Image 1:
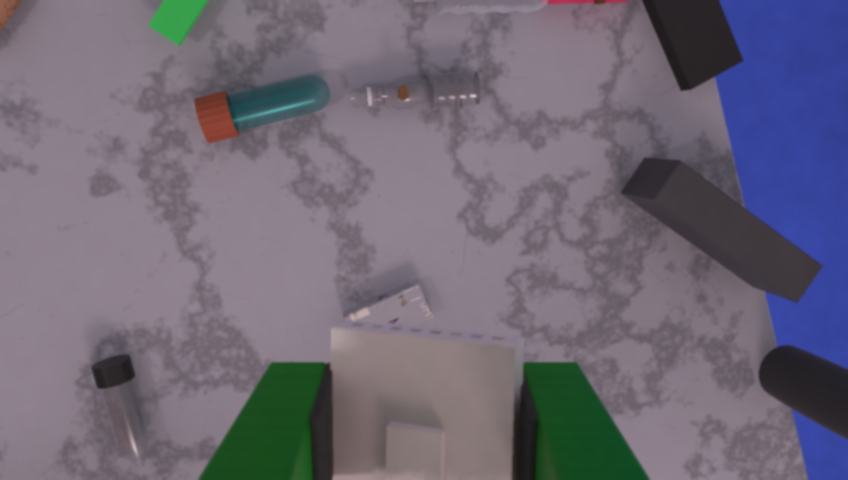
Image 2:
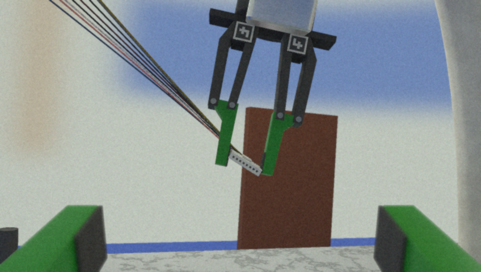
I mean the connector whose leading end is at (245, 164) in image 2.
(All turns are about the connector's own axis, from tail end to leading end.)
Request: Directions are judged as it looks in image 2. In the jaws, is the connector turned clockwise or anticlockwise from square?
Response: Clockwise
